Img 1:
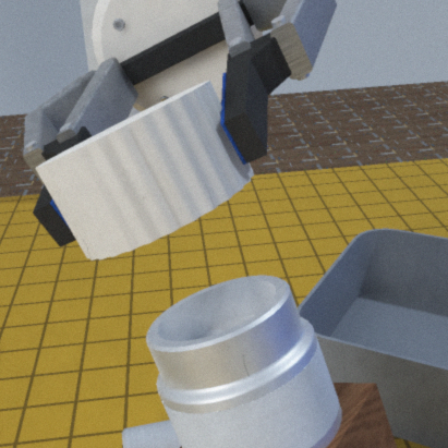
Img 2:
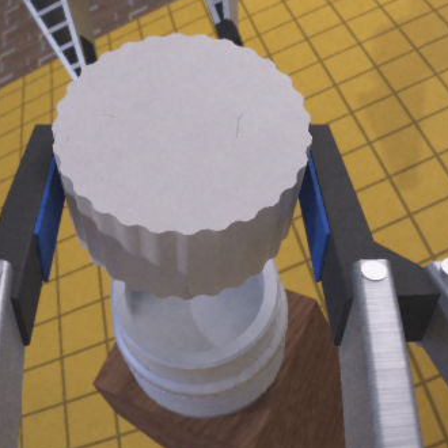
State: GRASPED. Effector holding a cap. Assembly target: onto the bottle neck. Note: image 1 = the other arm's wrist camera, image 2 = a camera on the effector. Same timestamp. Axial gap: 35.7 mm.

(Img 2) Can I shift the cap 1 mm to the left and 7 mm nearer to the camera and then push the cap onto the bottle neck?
No. Tilt the cap's tail end 6 degrees to the left, pivoting on its leading end. Then make that move, and guide it straight on.

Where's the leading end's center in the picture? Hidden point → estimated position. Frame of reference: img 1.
(169, 212)

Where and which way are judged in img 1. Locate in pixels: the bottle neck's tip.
(216, 308)

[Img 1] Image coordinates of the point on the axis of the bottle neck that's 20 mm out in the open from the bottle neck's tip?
(194, 252)

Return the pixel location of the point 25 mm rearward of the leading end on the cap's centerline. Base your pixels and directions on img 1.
(129, 135)

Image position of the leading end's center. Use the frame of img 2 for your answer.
(181, 197)

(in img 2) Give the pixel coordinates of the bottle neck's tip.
(194, 286)

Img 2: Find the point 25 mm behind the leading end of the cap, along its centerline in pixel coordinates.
(181, 132)

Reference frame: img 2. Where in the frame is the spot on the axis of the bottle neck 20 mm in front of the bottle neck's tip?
(187, 254)

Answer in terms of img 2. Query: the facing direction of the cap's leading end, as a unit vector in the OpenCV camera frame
[0.00, 0.60, 0.80]

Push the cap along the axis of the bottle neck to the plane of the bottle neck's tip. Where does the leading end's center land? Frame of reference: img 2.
(194, 263)

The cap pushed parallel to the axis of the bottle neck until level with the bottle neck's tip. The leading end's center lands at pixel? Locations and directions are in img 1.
(211, 318)

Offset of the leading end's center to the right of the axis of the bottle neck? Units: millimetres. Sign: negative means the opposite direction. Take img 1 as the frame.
-2

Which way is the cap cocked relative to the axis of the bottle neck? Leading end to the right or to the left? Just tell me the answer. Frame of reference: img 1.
right

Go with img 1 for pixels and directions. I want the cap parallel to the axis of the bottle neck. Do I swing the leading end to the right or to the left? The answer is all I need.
left

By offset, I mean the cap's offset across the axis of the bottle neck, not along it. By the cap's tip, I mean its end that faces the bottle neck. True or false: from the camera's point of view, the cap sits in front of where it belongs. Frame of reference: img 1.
True
